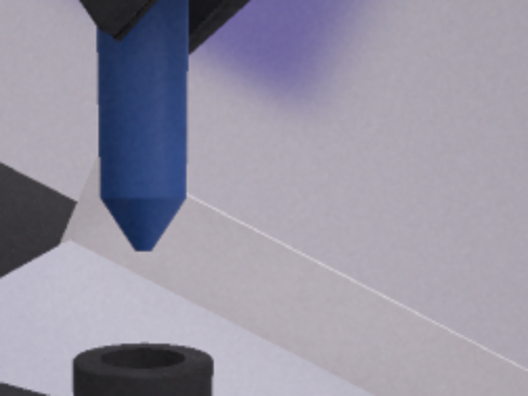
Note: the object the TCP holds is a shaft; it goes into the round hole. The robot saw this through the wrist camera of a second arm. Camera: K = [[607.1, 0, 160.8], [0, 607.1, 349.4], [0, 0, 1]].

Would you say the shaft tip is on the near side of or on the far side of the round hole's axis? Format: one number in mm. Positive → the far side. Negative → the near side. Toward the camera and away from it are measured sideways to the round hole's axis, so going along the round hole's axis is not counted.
-0.2
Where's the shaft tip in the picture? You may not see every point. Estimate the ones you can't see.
(143, 250)
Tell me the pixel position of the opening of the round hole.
(142, 357)
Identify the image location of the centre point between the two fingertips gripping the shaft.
(127, 31)
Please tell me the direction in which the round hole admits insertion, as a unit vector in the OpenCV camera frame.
[0.00, 0.97, 0.22]
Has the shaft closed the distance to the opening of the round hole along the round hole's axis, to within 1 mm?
no
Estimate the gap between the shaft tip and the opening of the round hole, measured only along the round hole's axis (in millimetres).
23.7 mm
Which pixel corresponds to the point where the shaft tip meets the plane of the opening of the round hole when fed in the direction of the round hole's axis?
(144, 357)
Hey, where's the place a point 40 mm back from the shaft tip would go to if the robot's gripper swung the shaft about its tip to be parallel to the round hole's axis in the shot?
(142, 49)
